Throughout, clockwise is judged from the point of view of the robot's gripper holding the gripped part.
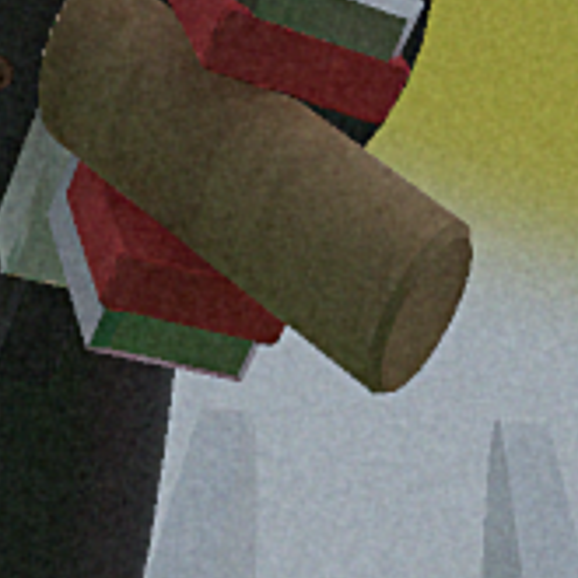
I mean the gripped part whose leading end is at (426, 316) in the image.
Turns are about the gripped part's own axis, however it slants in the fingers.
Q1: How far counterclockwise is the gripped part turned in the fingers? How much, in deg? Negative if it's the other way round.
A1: -16
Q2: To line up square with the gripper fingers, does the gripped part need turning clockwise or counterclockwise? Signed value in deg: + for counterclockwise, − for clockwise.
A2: 16
